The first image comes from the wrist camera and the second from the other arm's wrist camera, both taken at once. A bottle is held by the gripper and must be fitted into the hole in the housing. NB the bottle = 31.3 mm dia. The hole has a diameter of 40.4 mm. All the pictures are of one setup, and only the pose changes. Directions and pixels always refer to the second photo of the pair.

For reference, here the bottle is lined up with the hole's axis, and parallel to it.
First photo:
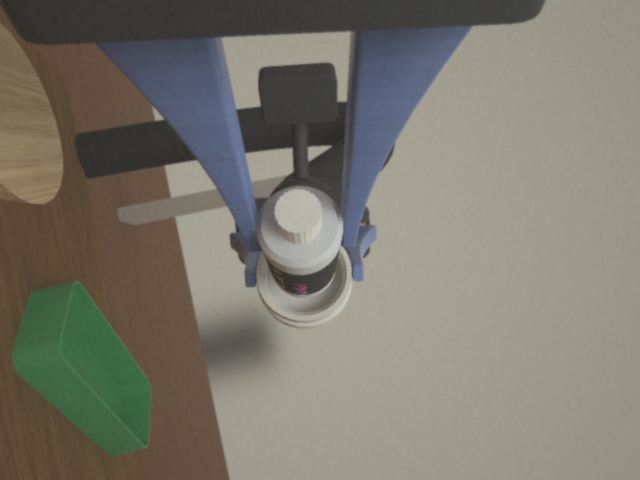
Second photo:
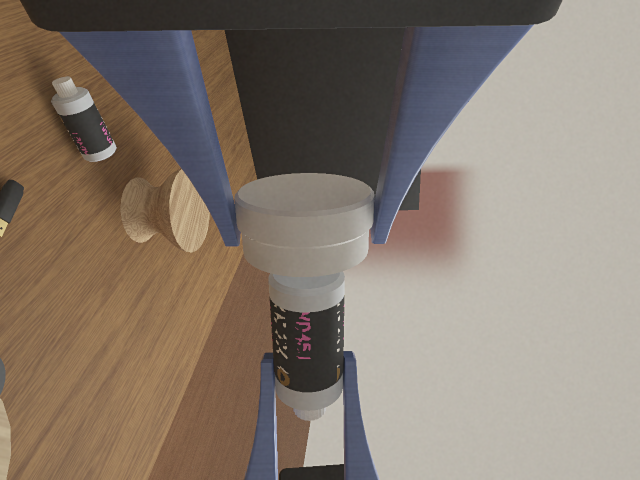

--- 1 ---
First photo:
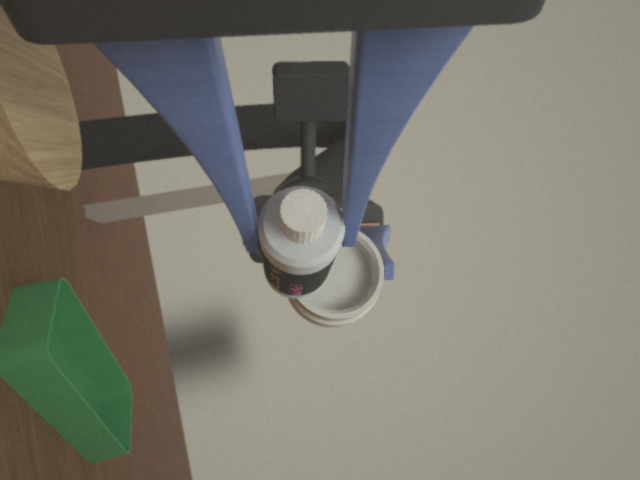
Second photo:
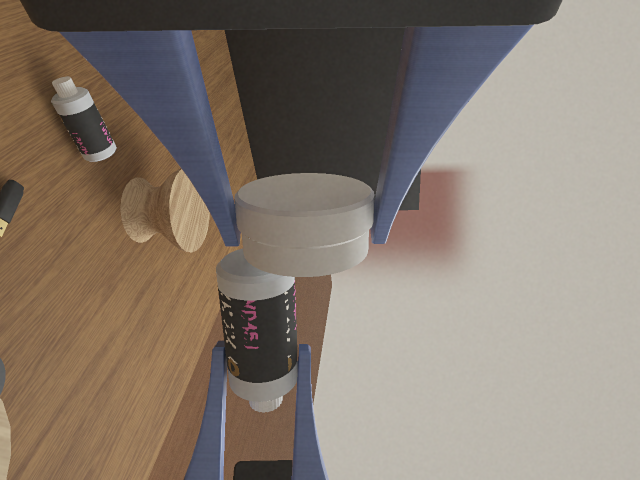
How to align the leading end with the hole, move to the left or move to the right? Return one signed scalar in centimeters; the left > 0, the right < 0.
-2.1
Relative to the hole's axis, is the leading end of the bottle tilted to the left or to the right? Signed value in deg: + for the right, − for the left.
0
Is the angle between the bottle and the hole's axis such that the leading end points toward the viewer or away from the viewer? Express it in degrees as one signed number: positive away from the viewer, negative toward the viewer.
0
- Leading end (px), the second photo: (255, 260)

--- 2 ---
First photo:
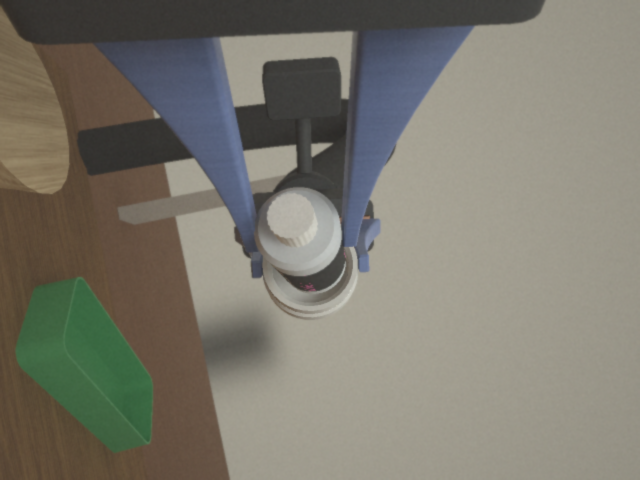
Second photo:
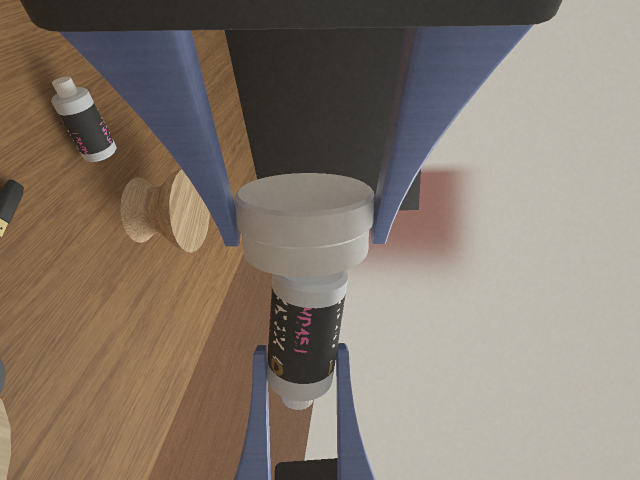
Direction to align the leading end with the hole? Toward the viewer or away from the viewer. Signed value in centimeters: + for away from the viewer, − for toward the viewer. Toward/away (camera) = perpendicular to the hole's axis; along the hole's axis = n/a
-0.3
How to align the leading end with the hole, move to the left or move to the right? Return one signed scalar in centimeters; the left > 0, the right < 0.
0.2
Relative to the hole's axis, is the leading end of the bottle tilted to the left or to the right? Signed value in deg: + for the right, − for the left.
6
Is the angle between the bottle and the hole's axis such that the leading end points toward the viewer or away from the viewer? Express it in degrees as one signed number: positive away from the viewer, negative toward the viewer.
-3
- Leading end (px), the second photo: (311, 267)

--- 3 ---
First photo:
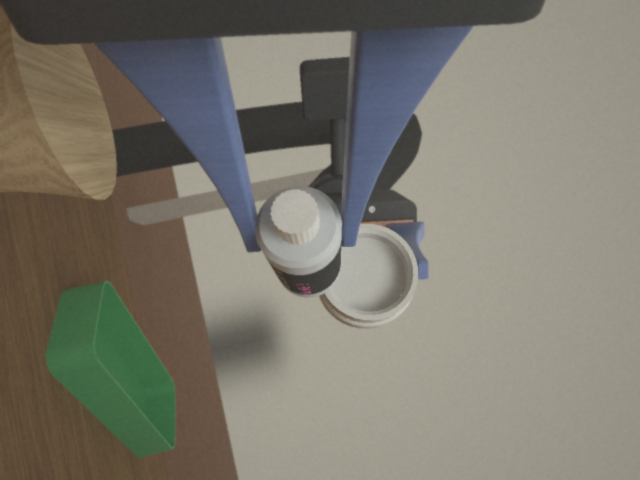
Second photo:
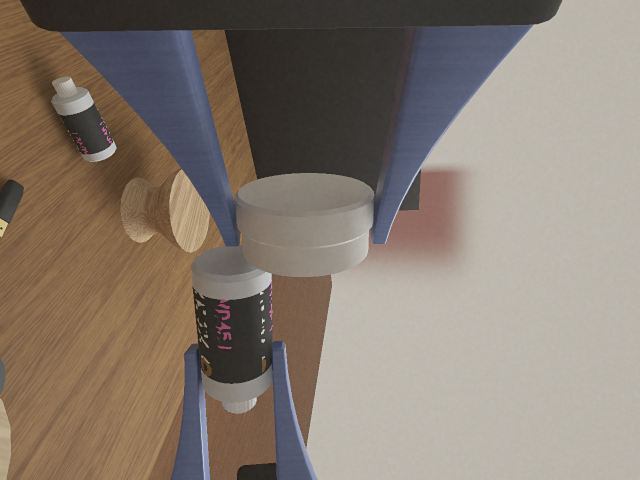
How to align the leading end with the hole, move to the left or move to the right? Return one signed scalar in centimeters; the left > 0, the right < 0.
-2.9
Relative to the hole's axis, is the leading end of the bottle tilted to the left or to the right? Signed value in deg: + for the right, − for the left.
2
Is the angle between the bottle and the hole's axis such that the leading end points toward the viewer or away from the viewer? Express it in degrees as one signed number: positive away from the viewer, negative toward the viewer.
0
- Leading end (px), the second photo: (231, 258)

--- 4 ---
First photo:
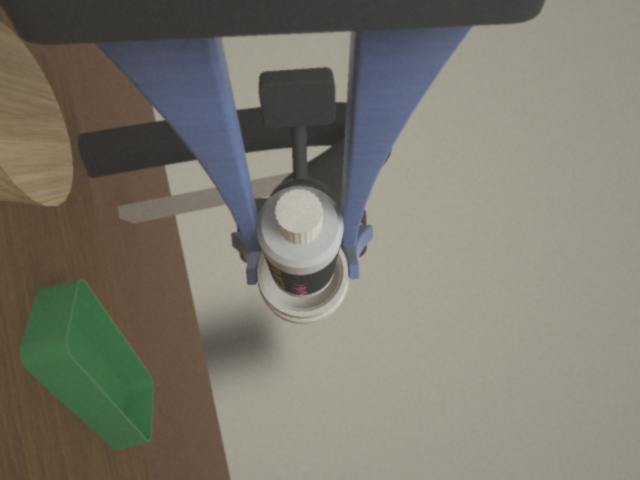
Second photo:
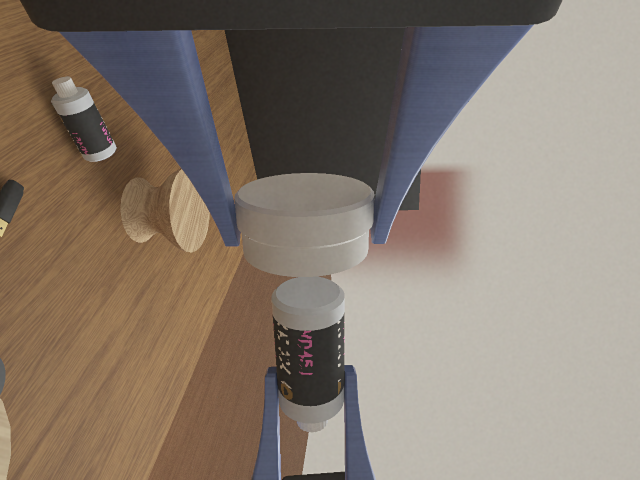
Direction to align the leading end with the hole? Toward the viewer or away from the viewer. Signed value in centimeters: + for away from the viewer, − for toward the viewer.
-0.4
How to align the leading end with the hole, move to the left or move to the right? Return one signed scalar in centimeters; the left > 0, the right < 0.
0.0
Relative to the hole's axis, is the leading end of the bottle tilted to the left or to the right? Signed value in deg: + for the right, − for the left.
-1
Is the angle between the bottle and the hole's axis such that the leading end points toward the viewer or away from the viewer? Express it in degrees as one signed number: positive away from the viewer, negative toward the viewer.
0
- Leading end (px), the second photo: (307, 291)
